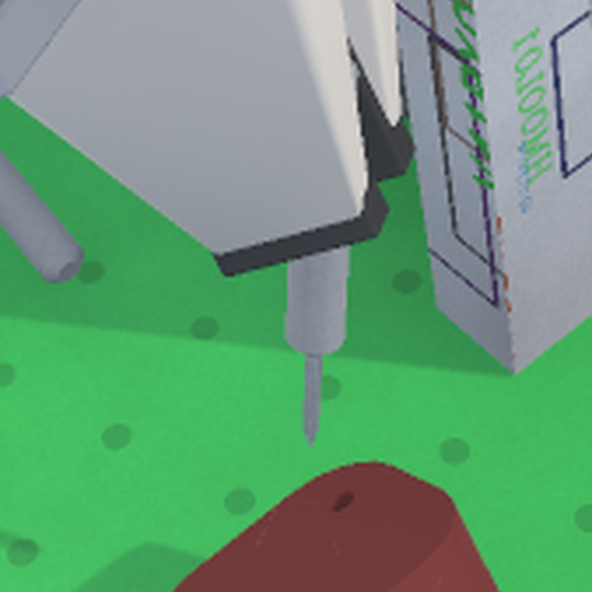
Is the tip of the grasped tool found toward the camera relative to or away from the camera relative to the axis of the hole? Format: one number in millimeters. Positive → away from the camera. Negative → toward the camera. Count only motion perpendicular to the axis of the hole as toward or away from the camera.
3.0

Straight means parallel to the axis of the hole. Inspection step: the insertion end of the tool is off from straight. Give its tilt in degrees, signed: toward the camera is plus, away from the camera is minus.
-18°

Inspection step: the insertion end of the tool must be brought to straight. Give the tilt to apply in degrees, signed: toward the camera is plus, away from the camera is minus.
18°

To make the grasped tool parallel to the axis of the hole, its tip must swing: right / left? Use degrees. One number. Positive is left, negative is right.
-23

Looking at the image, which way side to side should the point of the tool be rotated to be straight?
Right
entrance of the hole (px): (341, 501)
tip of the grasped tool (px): (310, 446)
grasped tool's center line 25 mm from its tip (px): (317, 276)
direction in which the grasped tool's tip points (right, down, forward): [-0.03, 0.88, 0.48]
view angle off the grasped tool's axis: 49°
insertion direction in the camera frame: [0.42, 0.86, 0.28]
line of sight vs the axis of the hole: 61°
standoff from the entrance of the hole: 6.7 mm
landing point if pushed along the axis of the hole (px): (333, 491)
